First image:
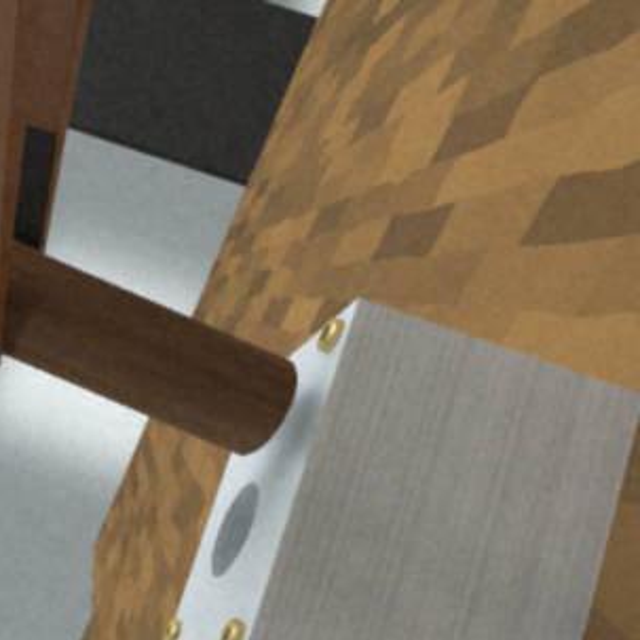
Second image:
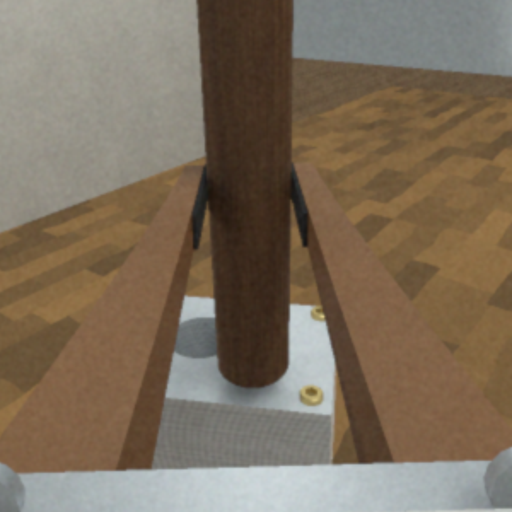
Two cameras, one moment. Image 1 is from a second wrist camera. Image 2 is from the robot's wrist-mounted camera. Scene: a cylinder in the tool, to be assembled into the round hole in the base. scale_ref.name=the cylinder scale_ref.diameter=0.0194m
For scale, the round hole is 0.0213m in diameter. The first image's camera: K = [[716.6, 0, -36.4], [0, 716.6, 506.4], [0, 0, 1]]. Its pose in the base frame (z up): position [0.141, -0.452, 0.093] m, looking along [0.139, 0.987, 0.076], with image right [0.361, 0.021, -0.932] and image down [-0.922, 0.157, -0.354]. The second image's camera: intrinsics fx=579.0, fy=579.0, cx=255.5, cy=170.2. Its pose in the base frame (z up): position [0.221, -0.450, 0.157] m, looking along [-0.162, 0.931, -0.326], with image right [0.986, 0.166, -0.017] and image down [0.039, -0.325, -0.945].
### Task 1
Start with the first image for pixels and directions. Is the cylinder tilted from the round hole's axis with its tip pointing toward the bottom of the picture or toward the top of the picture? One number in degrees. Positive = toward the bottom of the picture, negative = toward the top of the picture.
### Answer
3
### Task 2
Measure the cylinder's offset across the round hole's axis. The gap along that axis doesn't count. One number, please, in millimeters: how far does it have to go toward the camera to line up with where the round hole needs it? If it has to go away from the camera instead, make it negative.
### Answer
-11.3 mm
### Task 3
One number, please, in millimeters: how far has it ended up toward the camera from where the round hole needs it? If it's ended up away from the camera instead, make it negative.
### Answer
+11.3 mm
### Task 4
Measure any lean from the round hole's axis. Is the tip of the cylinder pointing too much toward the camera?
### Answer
No
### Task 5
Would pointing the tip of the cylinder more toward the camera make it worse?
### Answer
No
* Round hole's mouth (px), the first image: (233, 529)
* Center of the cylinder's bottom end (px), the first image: (269, 411)
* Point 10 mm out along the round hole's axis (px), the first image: (187, 512)
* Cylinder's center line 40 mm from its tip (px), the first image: (74, 327)
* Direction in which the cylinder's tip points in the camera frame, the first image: [0.92, 0.39, 0.03]
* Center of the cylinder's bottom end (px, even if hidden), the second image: (253, 364)
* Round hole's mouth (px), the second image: (202, 336)
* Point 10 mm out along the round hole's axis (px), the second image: (200, 308)
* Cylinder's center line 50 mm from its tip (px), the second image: (249, 201)
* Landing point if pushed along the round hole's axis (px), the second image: (253, 381)
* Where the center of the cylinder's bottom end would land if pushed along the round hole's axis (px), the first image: (299, 421)
